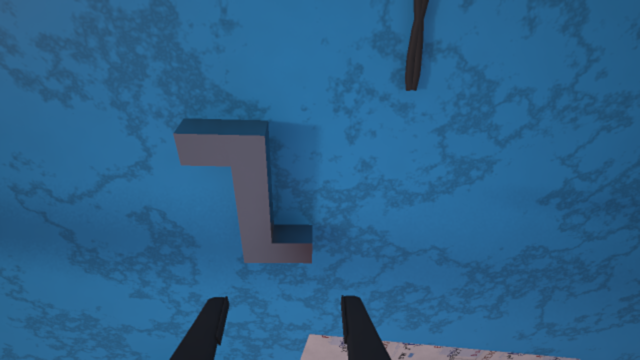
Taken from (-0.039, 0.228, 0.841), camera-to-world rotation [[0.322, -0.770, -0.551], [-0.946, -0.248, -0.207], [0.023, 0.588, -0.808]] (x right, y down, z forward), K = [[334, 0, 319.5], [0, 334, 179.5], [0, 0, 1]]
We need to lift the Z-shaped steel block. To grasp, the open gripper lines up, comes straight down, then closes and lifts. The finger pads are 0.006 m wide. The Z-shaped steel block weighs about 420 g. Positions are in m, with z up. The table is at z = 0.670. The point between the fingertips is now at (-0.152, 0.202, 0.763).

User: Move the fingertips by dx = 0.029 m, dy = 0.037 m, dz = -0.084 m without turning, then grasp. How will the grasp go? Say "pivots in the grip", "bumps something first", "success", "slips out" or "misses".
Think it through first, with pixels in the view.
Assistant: Open fingertips: (199, 114) and (283, 114)
Their height above the table: 0.008 m
Way in: clear.
Between the pads: nothing. They close 0.004 m to the side of it.
Answer: misses
